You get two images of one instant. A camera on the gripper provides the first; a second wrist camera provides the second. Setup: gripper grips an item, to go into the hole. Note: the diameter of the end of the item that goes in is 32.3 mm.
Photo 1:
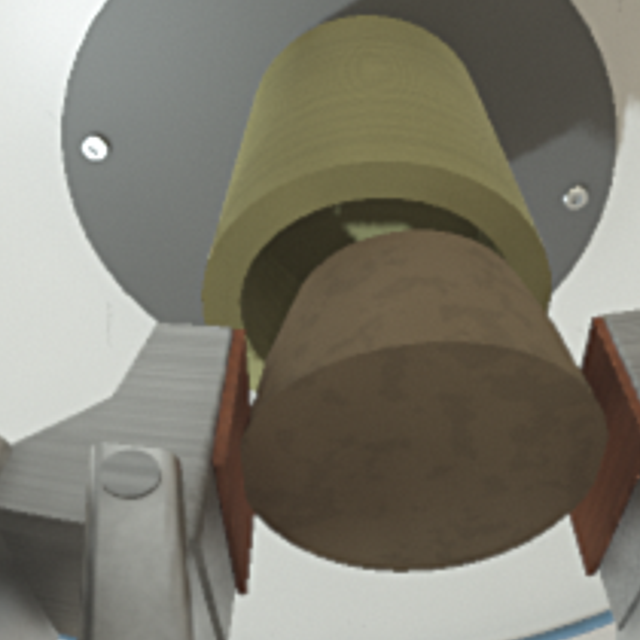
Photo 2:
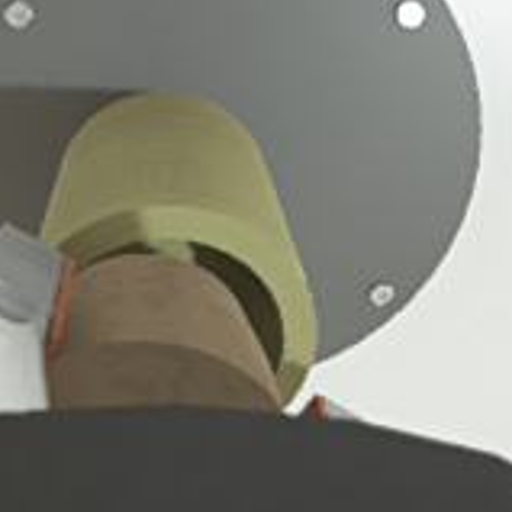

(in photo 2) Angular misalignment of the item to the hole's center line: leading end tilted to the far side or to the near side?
near side

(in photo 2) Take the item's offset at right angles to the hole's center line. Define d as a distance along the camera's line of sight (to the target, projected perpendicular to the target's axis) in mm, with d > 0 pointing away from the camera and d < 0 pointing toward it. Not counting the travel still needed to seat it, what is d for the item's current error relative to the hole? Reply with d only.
-2.1

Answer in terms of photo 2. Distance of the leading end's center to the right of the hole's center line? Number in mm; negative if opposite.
-3.0

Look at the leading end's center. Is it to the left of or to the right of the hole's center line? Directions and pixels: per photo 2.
left
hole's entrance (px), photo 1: (378,313)
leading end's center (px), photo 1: (410,329)
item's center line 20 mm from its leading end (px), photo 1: (422,450)
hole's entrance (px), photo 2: (166,345)
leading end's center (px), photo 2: (144,344)
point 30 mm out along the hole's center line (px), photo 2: (169,496)
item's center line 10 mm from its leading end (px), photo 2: (143,391)
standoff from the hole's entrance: 3.0 mm
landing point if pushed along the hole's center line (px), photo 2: (145,333)
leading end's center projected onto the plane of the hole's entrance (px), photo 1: (408,313)
